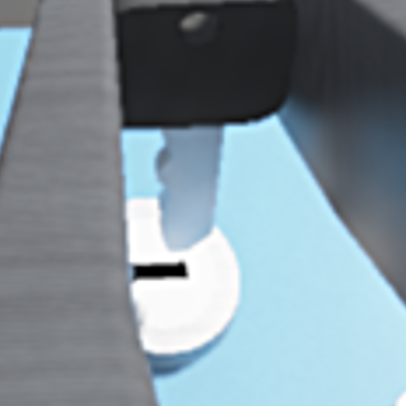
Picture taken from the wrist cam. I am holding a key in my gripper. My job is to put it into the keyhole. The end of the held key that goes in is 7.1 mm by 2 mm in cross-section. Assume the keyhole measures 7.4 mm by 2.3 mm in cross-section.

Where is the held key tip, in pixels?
(176, 244)

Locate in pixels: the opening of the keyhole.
(156, 271)

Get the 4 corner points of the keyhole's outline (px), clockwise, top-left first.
(121, 263), (187, 259), (191, 279), (125, 283)

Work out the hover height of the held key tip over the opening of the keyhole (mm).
7 mm

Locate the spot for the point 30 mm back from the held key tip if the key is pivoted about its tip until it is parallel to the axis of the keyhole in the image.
(193, 61)

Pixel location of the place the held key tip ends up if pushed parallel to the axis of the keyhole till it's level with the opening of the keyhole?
(172, 281)

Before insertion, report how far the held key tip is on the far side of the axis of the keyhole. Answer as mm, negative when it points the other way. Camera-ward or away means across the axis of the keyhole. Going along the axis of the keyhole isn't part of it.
-1

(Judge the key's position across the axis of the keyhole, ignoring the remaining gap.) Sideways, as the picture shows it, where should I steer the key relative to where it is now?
Further left

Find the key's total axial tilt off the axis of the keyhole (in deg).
0 degrees
